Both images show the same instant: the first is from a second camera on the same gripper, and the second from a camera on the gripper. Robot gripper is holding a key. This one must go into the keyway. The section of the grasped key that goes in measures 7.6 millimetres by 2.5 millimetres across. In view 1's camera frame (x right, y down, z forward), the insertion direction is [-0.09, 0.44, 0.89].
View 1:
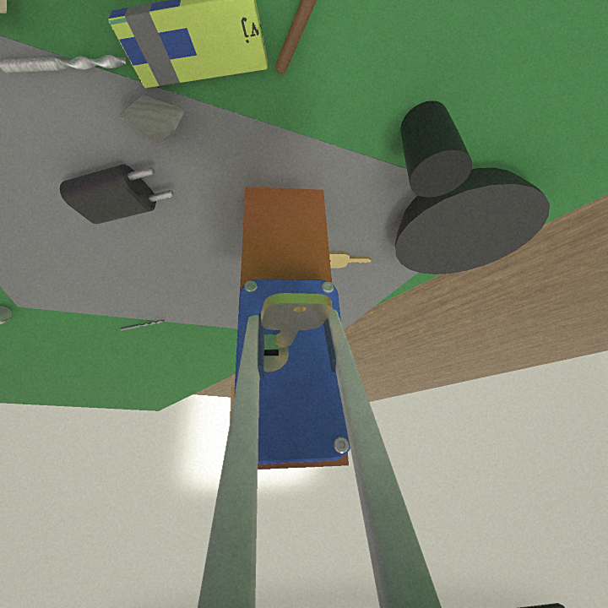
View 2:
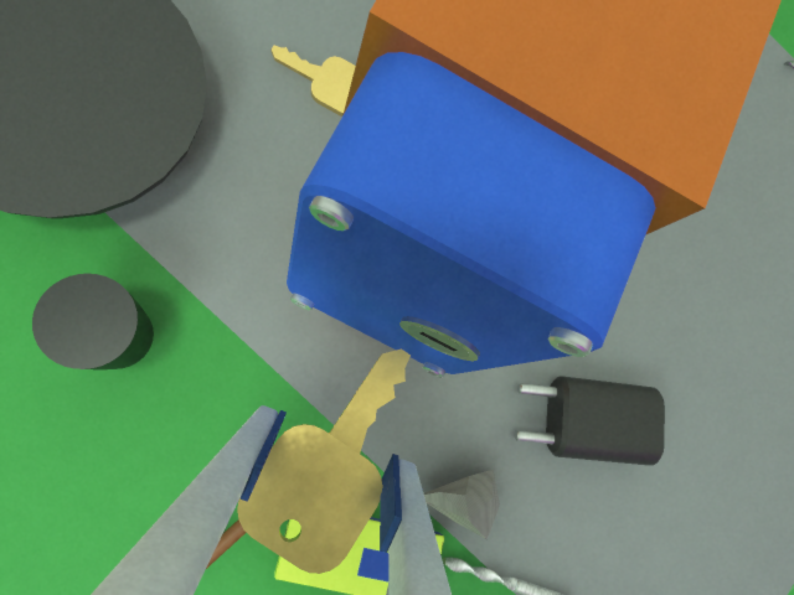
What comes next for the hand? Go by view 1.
Swing the key's tail end 7° left, pivoting on its leading end. Roll it 3° clockwise, as seen from its tail end. Move the key 5 mm left and 2 mm closer to the camera. Then guide it straight in.
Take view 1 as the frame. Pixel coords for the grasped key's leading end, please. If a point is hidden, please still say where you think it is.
[280, 344]
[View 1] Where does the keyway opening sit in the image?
[269, 352]
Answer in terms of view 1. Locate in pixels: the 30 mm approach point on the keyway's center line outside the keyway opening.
[269, 327]
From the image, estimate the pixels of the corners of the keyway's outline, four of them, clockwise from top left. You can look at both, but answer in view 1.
[260, 349], [278, 349], [278, 355], [260, 356]
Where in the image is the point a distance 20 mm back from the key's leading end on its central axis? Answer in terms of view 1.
[288, 327]
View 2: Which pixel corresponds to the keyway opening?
[438, 341]
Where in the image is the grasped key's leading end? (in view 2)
[404, 352]
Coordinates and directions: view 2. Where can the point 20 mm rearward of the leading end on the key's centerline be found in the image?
[349, 437]
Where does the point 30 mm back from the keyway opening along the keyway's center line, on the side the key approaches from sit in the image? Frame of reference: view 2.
[373, 480]
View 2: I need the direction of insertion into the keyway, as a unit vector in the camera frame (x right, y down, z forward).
[0.43, -0.87, 0.24]
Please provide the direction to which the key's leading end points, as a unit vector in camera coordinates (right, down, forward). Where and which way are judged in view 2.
[0.54, -0.80, 0.25]
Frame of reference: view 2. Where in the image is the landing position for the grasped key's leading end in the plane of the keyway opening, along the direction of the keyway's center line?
[415, 331]
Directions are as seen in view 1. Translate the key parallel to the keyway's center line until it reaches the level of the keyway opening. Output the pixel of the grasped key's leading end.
[280, 348]
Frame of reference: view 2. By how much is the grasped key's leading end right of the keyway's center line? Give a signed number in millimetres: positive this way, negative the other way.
-5
